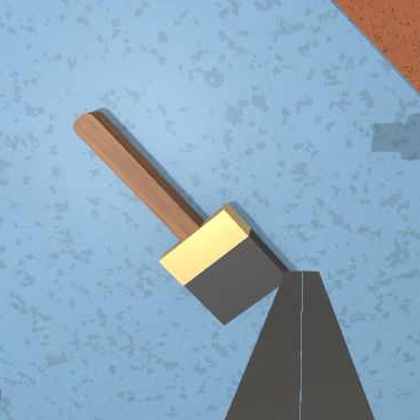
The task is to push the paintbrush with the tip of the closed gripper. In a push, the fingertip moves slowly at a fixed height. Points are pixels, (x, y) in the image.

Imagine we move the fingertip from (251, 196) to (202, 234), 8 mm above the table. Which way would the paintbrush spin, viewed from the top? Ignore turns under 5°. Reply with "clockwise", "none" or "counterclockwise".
none

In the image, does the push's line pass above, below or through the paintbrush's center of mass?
Through it

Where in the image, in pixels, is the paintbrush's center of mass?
(197, 236)

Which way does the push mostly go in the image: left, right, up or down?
left
